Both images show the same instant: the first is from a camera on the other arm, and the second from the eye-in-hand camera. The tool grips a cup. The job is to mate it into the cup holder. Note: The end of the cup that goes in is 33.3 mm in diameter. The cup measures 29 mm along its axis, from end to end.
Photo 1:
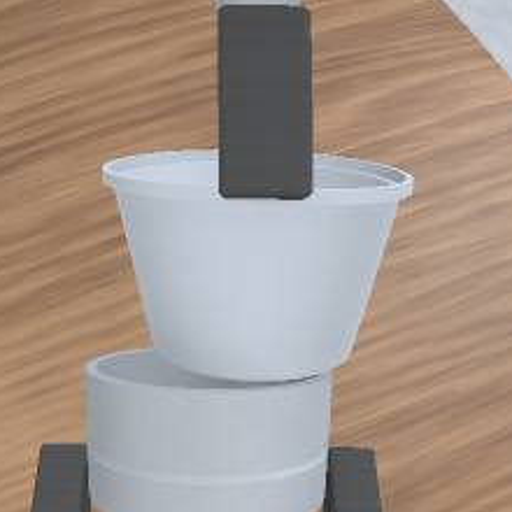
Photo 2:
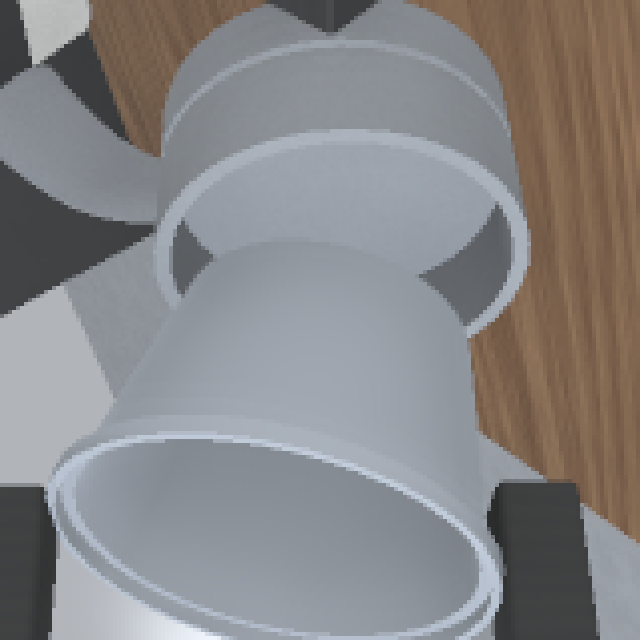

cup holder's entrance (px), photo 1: (208, 365)
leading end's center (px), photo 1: (252, 340)
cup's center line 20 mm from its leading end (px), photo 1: (256, 223)
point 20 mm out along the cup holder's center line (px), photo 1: (210, 248)
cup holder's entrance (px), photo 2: (342, 264)
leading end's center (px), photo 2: (325, 337)
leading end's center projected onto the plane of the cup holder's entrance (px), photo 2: (324, 304)
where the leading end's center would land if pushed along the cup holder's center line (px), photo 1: (251, 367)

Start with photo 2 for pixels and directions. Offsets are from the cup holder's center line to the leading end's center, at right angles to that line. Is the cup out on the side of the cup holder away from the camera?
Yes

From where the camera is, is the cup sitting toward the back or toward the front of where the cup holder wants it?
back

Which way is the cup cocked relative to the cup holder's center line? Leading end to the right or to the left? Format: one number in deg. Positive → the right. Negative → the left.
13

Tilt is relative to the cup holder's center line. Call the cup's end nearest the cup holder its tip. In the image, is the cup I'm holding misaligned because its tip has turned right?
Yes
